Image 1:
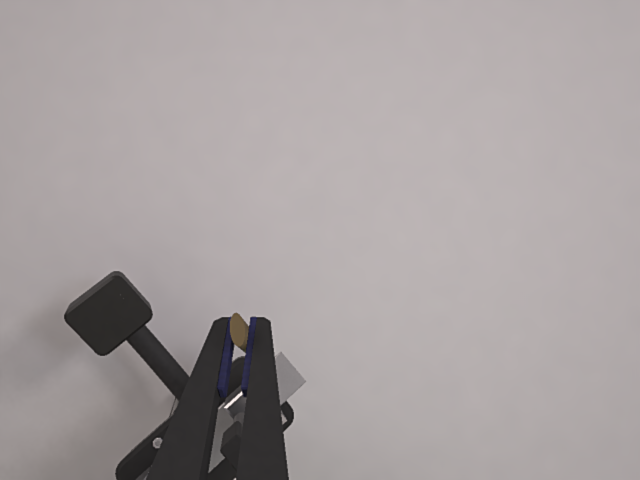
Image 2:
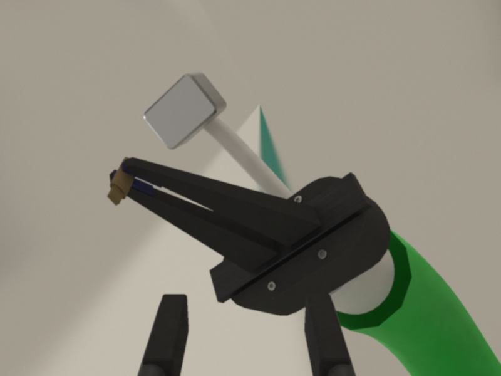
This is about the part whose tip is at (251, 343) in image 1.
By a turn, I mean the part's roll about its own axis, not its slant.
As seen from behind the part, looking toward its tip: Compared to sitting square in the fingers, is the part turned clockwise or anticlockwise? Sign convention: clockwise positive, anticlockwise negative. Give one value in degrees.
-9
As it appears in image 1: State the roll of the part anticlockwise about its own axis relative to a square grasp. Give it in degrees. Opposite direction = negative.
9
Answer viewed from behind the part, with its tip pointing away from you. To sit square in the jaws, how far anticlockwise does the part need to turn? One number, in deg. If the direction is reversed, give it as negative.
-9
